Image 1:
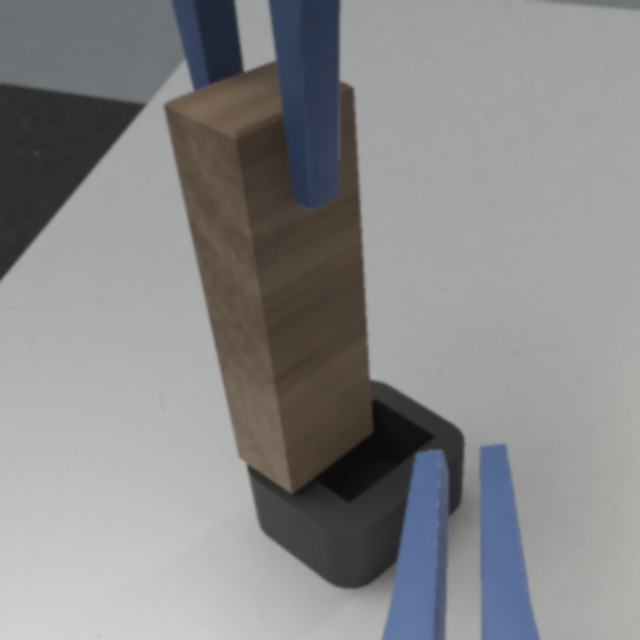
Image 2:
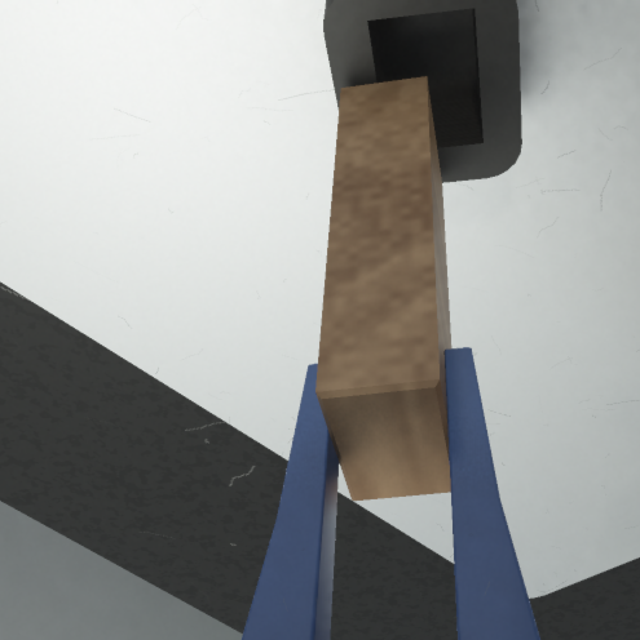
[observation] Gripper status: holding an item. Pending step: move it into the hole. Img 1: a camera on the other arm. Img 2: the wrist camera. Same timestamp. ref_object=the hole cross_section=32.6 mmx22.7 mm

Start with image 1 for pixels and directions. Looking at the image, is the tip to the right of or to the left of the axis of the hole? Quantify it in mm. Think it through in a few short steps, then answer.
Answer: Tip at [307, 446], hole at [363, 448]
Gap along the axis ≈ 2.2 mm
Pushed straight in, it lands at [308, 452]
Its miss has a component of 55.0 px left
Scale that way ≈ 3.86 px/mm
Offset = 55.0 / 3.86 = 14.2 mm
=> Left, 14.2 mm

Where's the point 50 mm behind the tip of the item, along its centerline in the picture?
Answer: [286, 283]

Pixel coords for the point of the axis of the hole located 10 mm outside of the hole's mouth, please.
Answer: [361, 420]

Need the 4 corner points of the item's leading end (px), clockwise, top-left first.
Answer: [244, 459], [321, 405], [368, 434], [292, 492]

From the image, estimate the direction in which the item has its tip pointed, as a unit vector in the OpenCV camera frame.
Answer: [-0.05, 0.69, 0.73]

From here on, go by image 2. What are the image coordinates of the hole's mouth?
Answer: [428, 85]

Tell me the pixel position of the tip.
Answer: [394, 137]

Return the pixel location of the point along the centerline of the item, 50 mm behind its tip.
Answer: [393, 280]

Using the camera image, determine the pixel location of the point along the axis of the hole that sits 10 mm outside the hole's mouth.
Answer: [429, 109]

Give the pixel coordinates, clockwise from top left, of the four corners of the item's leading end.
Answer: [345, 89], [423, 78], [438, 182], [367, 191]

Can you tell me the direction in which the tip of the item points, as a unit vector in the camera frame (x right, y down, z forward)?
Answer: [-0.01, -0.74, 0.67]

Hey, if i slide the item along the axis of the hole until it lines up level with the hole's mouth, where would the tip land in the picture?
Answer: [394, 132]
